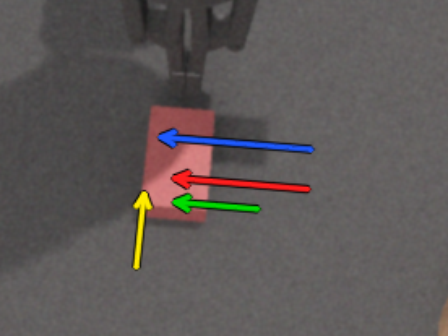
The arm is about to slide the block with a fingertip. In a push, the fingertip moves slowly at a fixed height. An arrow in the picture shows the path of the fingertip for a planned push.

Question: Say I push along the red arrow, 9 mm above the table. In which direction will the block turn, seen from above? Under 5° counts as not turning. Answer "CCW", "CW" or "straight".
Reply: CW
